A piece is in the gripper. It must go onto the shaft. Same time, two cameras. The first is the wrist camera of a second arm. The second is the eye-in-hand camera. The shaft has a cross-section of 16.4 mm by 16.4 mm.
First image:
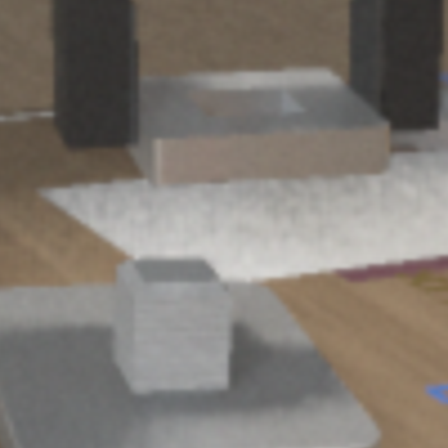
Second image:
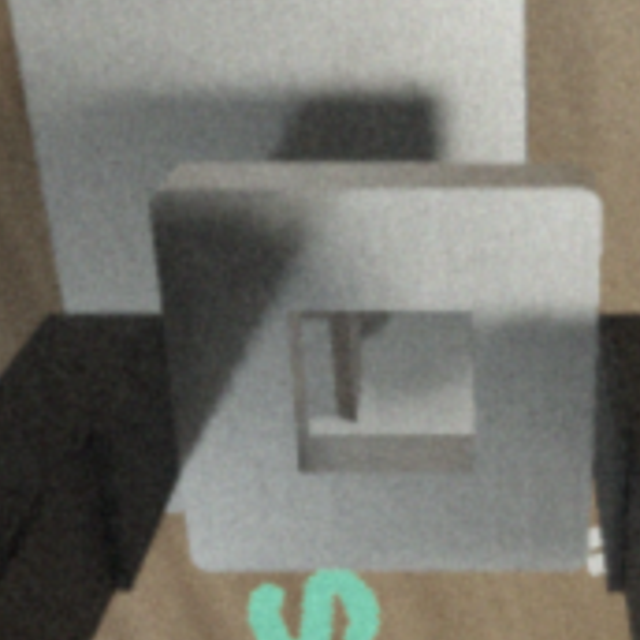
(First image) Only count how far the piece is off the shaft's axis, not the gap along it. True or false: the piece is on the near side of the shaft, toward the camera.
False
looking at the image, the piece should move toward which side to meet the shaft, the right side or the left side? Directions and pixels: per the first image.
the left side
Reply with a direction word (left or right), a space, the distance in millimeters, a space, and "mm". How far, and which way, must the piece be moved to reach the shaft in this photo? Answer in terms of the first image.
left 11 mm
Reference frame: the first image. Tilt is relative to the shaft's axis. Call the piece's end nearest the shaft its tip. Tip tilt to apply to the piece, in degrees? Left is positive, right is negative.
+2°
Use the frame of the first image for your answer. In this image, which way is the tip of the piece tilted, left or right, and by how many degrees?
Right, 2 degrees
